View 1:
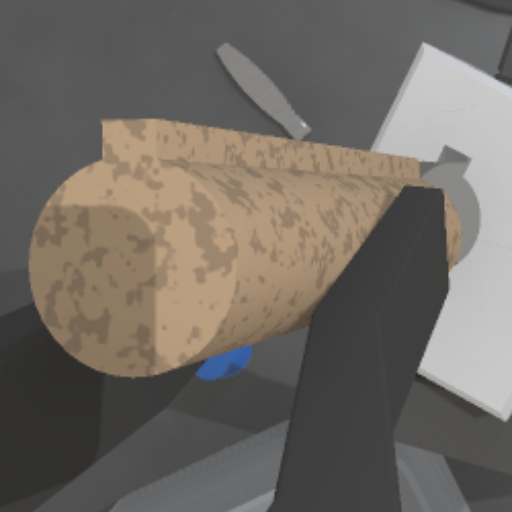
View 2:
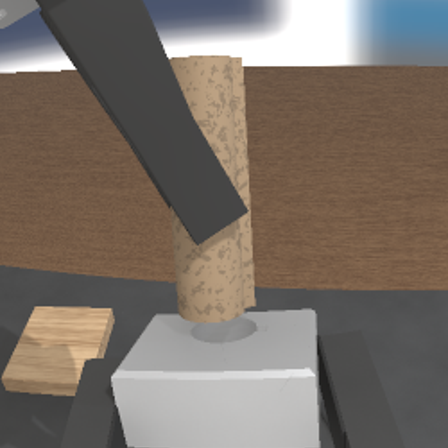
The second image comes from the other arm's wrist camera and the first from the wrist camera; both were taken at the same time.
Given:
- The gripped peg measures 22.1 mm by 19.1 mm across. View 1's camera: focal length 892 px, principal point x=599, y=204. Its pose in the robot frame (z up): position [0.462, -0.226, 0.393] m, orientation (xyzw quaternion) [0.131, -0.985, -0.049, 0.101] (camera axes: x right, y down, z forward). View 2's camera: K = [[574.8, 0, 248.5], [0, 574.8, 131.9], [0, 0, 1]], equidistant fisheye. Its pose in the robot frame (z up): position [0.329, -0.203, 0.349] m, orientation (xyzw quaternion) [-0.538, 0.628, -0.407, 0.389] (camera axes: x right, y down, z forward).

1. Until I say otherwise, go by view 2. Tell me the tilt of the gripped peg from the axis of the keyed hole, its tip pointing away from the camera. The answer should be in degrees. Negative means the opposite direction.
0
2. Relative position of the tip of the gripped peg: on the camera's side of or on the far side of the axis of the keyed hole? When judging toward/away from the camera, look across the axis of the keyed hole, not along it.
far side
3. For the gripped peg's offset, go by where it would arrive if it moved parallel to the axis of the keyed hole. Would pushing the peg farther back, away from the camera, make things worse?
Yes
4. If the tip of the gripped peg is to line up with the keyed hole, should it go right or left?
right
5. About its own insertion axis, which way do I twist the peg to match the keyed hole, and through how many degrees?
Clockwise, through 28 degrees.
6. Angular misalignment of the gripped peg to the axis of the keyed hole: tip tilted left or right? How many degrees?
2° left
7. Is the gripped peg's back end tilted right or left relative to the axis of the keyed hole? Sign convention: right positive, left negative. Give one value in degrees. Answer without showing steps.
+2
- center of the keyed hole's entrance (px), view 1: x=425, y=217
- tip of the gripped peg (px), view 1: x=405, y=235
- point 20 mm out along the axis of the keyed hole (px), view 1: x=384, y=224
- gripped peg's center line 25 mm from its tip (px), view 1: x=346, y=241
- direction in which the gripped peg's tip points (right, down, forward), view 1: [0.11, 0.00, 0.99]
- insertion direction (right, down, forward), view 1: [0.12, -0.04, 0.99]
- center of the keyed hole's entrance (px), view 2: x=223, y=329
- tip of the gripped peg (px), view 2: x=211, y=310
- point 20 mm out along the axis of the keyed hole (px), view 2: x=217, y=264
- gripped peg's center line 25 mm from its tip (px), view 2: x=206, y=227
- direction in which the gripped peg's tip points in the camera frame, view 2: [0.05, 1.00, 0.05]
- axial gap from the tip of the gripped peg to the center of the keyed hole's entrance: 6 mm
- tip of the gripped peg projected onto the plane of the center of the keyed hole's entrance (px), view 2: x=213, y=329
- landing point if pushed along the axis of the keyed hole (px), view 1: x=417, y=232
